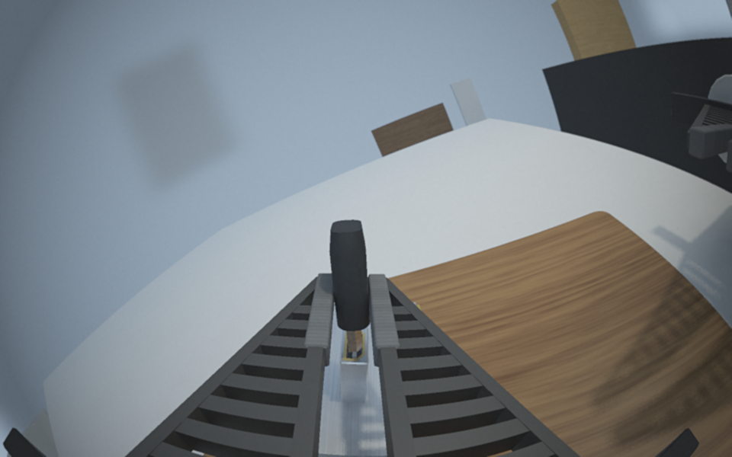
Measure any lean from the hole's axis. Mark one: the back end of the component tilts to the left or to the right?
left
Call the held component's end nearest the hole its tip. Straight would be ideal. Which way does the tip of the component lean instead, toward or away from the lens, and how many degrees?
Toward the lens, 4°
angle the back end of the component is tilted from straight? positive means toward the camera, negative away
-4°
